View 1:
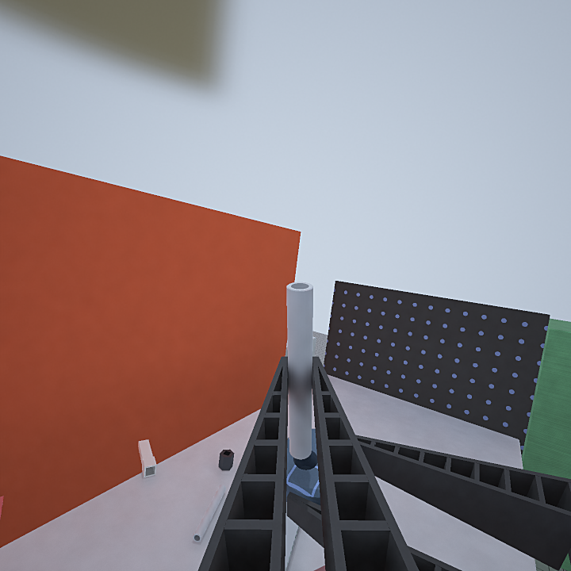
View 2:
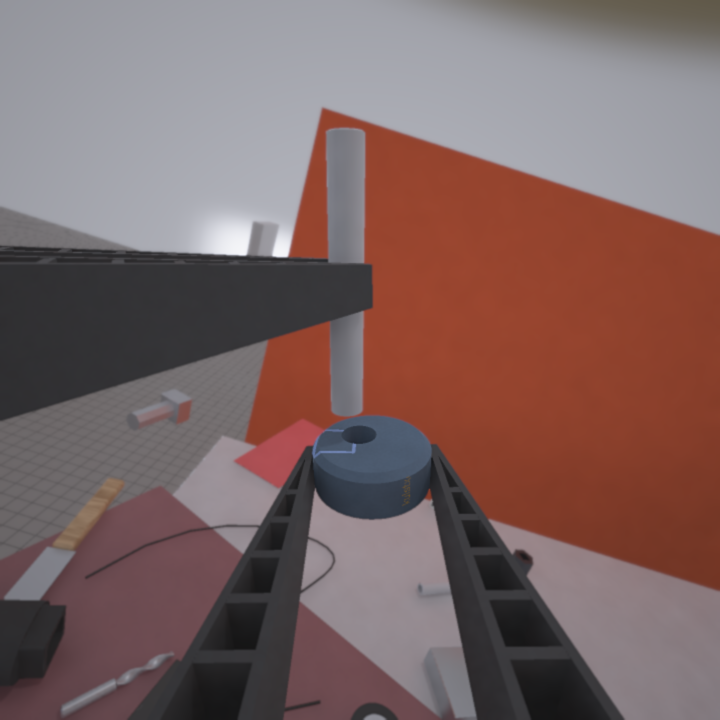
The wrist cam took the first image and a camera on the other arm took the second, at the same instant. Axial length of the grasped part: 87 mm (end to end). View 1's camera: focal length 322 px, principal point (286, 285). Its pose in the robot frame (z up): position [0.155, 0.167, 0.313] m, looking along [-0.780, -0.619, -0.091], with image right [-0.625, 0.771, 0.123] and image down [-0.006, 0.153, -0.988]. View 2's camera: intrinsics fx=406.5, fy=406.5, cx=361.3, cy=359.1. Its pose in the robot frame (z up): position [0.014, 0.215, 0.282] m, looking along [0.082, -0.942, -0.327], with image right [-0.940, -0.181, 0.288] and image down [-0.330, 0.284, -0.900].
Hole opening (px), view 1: (305, 459)
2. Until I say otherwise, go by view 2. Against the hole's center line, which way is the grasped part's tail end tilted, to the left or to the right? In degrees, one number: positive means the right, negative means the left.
1
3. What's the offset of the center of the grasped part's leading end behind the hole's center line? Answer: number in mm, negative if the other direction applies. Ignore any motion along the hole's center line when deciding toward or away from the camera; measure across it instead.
1.1
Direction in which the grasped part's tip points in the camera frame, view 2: [-0.01, 0.94, 0.34]
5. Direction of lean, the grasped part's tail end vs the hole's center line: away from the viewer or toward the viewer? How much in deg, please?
1° away
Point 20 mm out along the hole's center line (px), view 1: (305, 429)
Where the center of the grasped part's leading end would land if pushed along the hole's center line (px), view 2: (347, 433)
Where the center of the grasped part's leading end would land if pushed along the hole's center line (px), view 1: (300, 464)
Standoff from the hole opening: 9.7 mm
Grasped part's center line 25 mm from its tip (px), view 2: (346, 341)
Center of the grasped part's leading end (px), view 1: (300, 450)
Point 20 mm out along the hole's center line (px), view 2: (358, 383)
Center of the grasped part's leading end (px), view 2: (346, 409)
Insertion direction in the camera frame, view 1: [0.02, 0.93, 0.36]
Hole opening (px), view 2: (359, 434)
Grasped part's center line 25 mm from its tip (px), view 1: (300, 409)
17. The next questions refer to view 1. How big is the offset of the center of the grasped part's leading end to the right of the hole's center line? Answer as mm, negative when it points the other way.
-2.7
